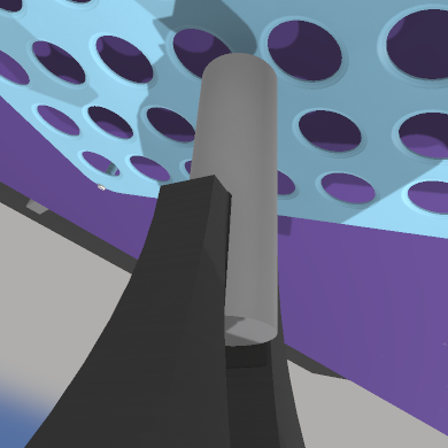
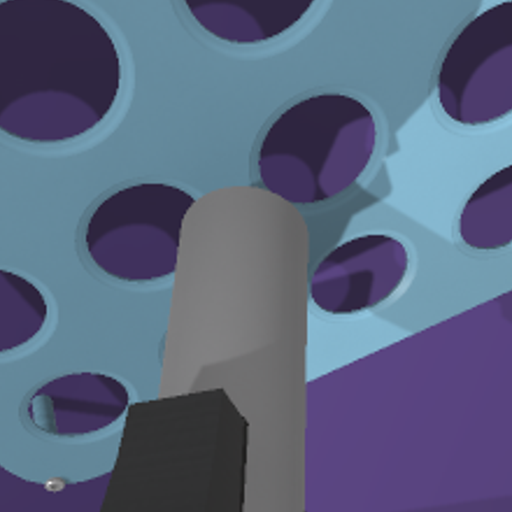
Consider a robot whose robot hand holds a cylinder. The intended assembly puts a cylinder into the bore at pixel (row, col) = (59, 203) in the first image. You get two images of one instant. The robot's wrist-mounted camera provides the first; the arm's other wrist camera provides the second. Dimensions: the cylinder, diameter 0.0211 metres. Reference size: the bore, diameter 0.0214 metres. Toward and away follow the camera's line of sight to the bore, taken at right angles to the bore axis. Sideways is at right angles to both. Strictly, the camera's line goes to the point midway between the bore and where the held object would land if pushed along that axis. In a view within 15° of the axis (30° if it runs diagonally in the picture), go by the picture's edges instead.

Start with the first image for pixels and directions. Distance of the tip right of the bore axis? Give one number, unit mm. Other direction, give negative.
12.5
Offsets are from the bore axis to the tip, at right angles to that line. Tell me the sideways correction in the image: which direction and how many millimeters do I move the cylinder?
Left, 12.5 mm
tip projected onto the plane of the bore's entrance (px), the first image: (252, 57)
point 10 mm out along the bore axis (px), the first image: (190, 83)
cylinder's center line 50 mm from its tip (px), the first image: (229, 243)
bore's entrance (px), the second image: (319, 155)
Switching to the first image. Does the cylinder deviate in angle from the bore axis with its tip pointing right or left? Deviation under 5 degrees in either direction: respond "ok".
left
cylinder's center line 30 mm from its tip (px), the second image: (233, 383)
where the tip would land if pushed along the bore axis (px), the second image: (229, 199)
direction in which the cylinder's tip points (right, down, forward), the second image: [0.03, -0.85, 0.52]
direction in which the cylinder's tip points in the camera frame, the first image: [0.03, -0.85, 0.52]
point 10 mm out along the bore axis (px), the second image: (339, 191)
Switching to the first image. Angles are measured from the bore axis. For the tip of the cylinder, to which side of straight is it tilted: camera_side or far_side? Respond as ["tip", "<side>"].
["tip", "far_side"]
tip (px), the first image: (239, 83)
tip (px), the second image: (244, 237)
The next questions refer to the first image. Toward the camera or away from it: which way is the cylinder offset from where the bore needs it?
Toward
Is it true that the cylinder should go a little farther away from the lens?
Yes
